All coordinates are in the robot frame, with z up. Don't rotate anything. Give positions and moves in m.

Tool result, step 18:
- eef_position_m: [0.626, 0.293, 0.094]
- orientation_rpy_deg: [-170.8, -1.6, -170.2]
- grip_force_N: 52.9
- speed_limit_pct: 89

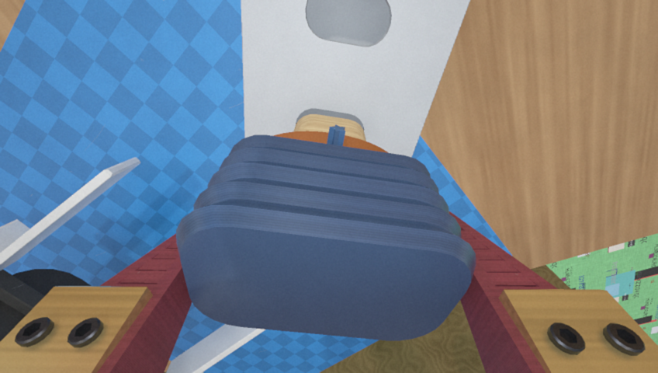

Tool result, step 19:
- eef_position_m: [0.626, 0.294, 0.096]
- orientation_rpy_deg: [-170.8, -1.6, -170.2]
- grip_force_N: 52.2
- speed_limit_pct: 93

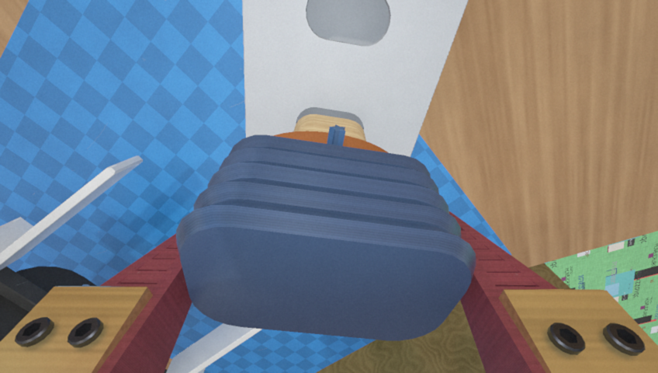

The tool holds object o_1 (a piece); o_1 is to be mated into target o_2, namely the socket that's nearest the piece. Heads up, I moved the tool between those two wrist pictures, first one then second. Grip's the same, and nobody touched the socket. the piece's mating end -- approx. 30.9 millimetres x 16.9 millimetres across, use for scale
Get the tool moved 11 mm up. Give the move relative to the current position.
[0.000, 0.000, 0.011]
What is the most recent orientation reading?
[-170.8, -1.6, -170.2]
